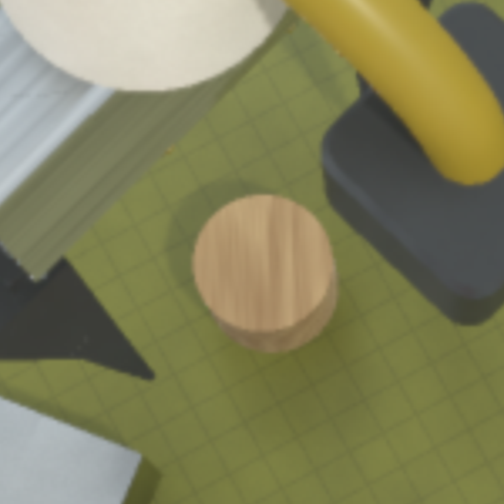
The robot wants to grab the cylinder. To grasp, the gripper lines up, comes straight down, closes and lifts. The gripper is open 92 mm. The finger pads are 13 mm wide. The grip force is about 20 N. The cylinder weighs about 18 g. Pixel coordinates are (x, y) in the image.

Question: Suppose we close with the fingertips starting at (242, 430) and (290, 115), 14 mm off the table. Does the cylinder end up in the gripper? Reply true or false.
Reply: true
